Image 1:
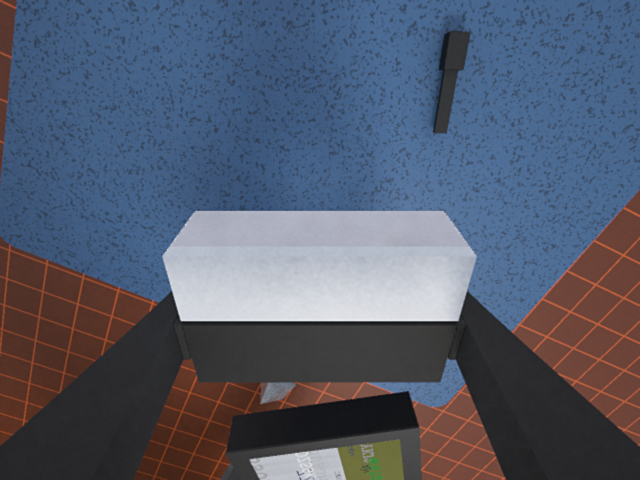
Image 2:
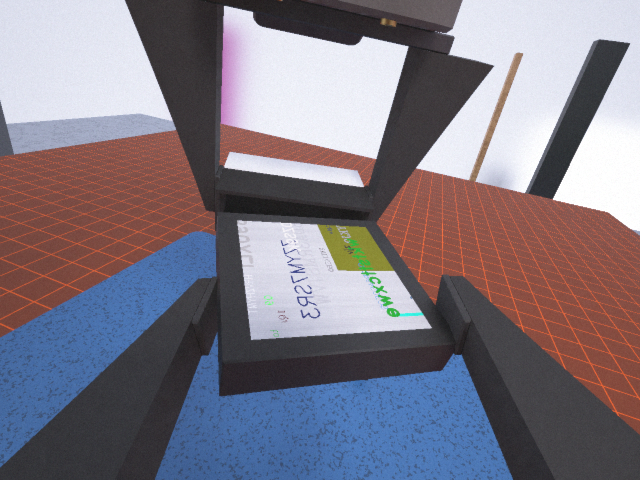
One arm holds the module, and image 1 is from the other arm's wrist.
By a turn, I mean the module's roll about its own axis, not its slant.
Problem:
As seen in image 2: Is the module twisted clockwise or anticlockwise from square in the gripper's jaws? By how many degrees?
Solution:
15° clockwise

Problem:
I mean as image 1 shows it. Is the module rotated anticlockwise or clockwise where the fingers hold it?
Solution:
anticlockwise

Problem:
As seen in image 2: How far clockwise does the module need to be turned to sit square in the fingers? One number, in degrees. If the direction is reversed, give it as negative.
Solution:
-15

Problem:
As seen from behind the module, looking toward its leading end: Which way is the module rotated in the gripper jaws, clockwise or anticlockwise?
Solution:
clockwise
